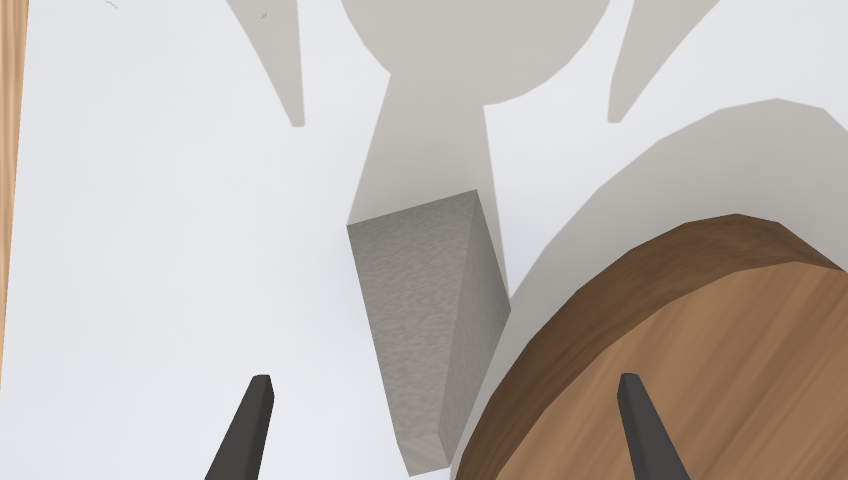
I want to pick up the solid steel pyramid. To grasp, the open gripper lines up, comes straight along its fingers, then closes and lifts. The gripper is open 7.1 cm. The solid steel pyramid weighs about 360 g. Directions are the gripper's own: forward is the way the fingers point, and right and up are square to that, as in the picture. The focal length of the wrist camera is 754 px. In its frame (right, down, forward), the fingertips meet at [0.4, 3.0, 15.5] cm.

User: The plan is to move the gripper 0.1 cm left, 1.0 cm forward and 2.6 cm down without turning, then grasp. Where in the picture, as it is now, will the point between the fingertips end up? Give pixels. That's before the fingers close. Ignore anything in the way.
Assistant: [439, 423]

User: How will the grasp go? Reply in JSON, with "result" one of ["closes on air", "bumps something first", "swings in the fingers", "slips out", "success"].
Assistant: {"result": "closes on air"}
